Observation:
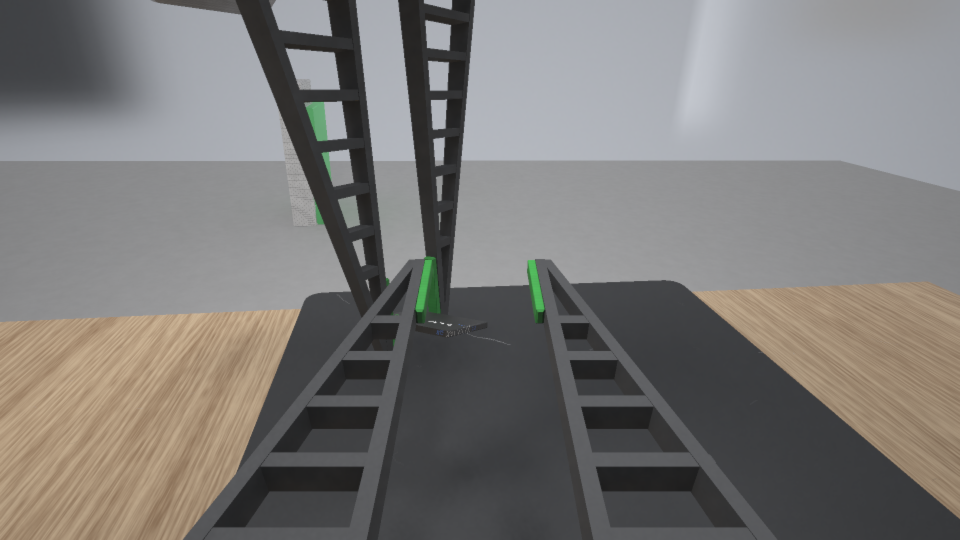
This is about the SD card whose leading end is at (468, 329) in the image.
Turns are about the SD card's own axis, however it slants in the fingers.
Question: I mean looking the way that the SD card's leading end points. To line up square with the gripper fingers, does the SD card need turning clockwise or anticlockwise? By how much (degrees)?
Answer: 15 deg clockwise
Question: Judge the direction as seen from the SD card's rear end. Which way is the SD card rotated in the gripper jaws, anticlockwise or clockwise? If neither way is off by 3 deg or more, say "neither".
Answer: Anticlockwise
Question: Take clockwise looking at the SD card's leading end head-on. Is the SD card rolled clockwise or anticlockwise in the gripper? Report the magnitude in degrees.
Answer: 15 deg clockwise
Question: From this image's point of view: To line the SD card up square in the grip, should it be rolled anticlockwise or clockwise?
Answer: Anticlockwise
